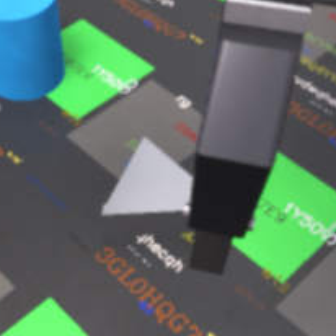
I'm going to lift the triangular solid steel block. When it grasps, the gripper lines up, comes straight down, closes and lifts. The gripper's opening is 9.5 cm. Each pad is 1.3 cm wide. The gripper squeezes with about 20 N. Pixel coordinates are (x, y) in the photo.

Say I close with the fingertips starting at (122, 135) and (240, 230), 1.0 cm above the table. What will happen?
It's held firmly, and lifts cleanly.
